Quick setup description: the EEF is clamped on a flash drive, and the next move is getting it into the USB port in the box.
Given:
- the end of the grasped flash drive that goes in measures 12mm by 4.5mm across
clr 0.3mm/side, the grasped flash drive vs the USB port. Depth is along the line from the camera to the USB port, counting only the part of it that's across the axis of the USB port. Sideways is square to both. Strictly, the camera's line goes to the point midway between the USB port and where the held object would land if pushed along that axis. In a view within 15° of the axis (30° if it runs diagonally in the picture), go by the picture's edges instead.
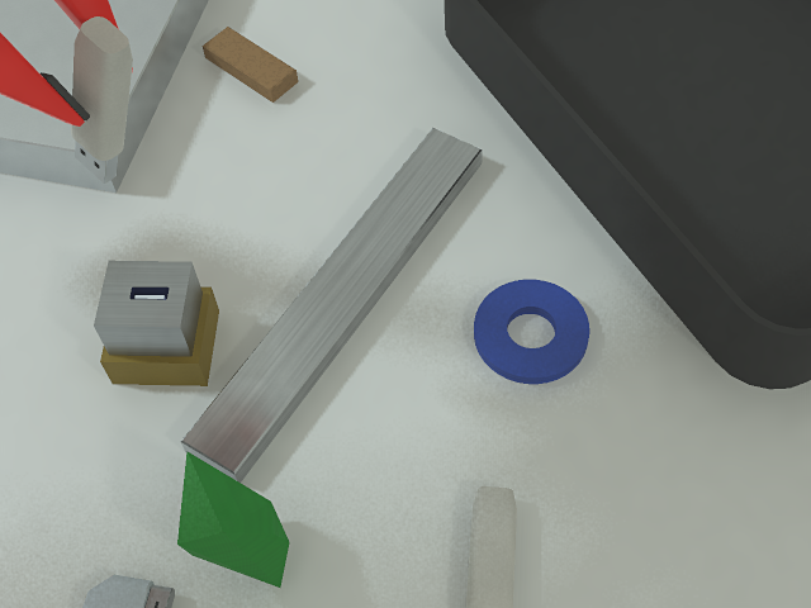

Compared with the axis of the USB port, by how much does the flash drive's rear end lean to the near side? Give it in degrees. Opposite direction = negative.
10

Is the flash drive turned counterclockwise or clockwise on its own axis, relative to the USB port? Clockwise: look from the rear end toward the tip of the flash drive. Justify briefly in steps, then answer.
Across its tip, its midline runs from (80, 153) to (110, 180)
Matched to the USB port, that would run from (73, 162) to (117, 171)
So it's rolled about 37° clockwise
=> Clockwise

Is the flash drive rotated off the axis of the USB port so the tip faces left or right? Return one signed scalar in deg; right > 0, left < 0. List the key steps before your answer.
Tip at (95, 166)
50 mm back along its center line: (104, 44)
If it were straight, that would be at (37, 32)
The difference has a component of 56.2 px right
At about 4.26 px/mm, that's 56.2 / 4.26 = 13.2 mm
Its rear end leans asin(13.2 / 50) = 15° that way, so its tip points left
=> -15
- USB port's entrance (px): (149, 293)
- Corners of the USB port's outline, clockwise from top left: (131, 286), (169, 287), (167, 300), (129, 299)
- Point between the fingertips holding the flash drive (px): (102, 98)
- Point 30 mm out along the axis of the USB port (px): (126, 239)
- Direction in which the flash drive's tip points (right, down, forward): [-0.28, 0.48, 0.83]
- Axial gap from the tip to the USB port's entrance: 64.7 mm
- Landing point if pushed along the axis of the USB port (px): (149, 293)
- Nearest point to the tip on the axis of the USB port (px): (95, 166)
